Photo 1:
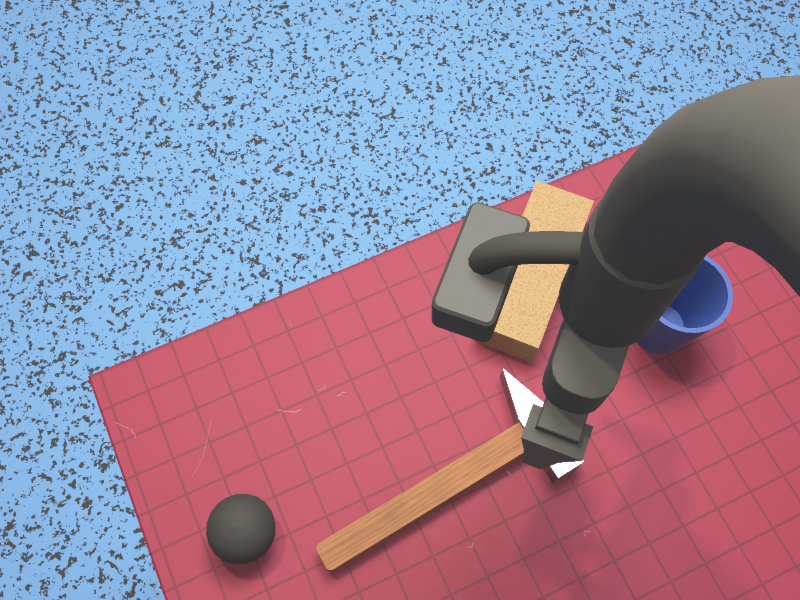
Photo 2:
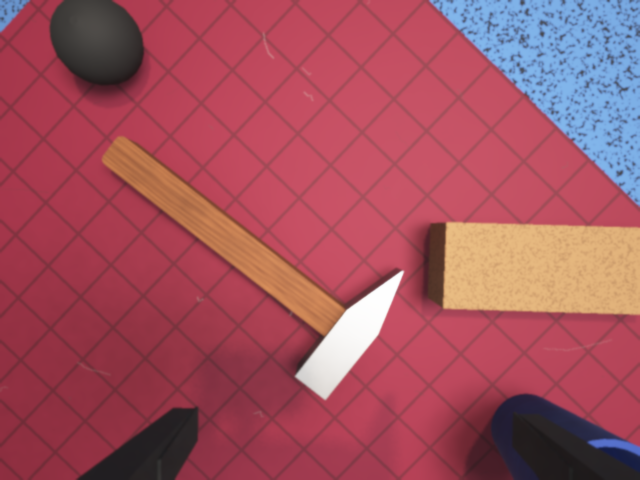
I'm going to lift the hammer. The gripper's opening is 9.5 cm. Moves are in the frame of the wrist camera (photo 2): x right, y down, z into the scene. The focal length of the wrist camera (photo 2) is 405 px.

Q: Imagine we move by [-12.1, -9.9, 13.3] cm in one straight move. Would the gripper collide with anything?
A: No.

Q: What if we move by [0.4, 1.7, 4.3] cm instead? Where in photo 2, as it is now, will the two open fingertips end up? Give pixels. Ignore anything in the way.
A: [240, 416] and [472, 421]

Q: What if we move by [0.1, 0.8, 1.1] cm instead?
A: [212, 432] and [500, 438]

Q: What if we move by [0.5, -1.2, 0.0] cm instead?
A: [216, 382] and [529, 387]

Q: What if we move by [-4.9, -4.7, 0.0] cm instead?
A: [38, 270] and [350, 274]

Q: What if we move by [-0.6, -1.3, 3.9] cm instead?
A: [212, 347] and [450, 351]

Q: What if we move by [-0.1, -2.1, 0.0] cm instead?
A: [194, 353] and [508, 358]

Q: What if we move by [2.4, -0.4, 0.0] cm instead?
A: [276, 408] and [590, 414]
